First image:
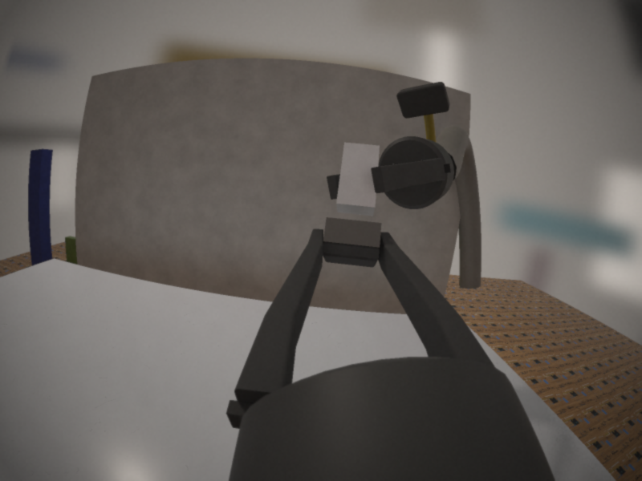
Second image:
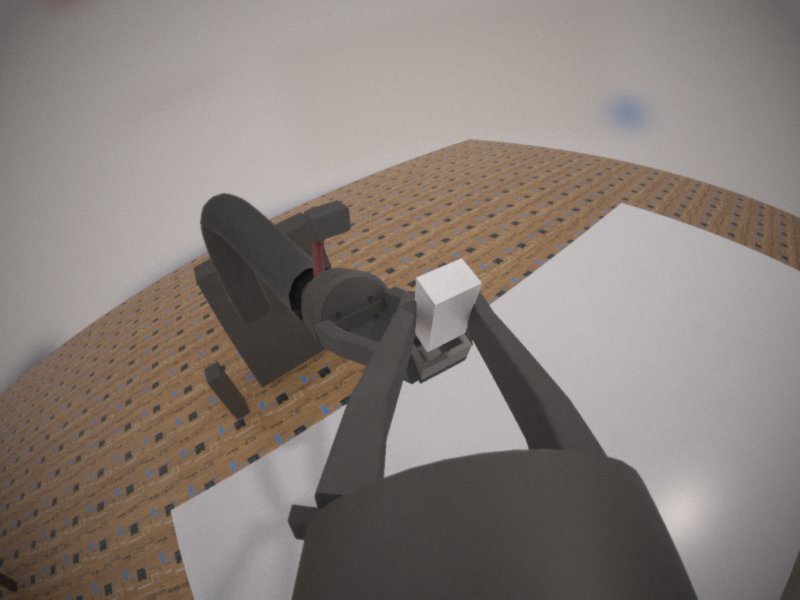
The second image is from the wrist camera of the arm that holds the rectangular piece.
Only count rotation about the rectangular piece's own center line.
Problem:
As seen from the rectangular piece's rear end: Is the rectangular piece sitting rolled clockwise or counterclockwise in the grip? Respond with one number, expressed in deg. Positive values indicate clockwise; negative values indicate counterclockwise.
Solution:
-30.5
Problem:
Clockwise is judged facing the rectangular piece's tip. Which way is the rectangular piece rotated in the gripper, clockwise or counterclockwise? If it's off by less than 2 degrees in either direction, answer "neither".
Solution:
clockwise
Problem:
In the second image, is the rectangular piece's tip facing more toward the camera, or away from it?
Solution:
away
